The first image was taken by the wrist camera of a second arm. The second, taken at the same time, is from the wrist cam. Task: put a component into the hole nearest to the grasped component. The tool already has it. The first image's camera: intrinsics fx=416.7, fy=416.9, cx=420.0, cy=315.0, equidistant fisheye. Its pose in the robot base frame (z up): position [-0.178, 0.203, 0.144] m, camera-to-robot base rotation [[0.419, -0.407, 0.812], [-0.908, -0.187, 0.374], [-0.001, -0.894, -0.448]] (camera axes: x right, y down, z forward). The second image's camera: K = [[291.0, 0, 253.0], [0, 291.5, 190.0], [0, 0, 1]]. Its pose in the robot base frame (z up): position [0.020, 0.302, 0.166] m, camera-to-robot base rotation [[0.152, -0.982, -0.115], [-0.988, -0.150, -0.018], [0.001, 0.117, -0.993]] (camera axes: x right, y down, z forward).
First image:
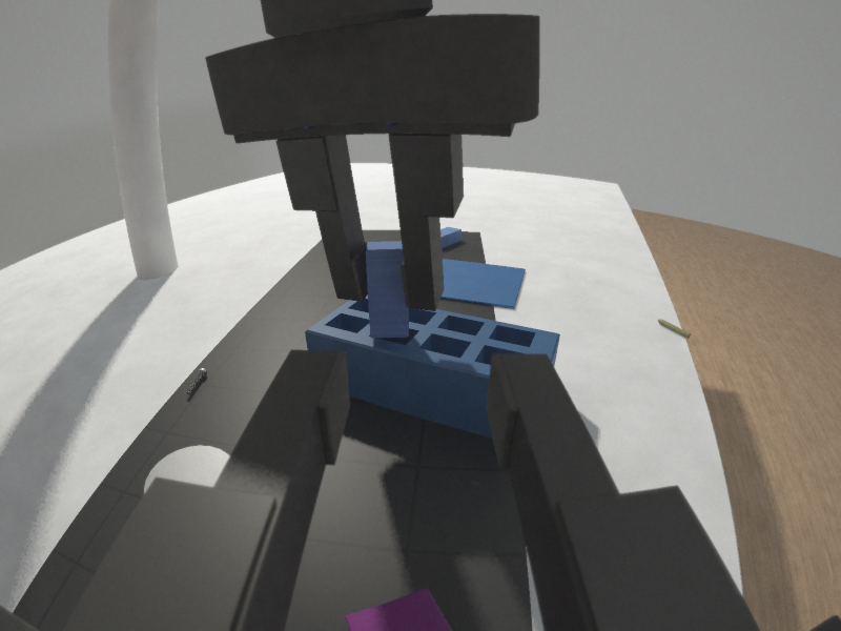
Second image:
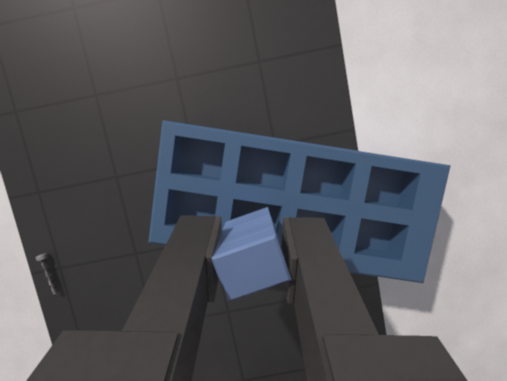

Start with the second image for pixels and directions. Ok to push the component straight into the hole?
Not yet. Roll the component 28.4° clockwise, as seen from its back end. Move the component 1.3 mm right and 3.2 mm up in the image. Then push it straight in.
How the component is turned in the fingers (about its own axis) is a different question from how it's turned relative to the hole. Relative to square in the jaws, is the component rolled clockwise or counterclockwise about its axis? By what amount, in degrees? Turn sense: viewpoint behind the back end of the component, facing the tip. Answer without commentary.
counterclockwise, 20.6°
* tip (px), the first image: (389, 331)
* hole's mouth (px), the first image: (394, 333)
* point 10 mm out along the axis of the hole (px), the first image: (393, 316)
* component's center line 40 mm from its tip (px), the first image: (387, 259)
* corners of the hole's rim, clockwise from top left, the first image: (368, 336), (383, 322), (419, 330), (405, 345)
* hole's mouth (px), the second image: (254, 220)
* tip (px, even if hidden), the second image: (252, 228)
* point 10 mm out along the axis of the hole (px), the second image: (255, 225)
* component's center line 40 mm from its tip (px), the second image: (251, 260)
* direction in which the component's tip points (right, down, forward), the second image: [0.00, -0.12, 0.99]
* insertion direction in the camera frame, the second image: [0.00, -0.12, 0.99]
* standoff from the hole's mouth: 2.5 mm
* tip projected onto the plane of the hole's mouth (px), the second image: (252, 227)
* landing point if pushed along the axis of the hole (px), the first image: (390, 335)
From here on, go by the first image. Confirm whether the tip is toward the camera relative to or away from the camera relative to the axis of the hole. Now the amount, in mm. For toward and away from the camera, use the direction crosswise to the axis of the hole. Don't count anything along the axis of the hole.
toward, 2.6 mm
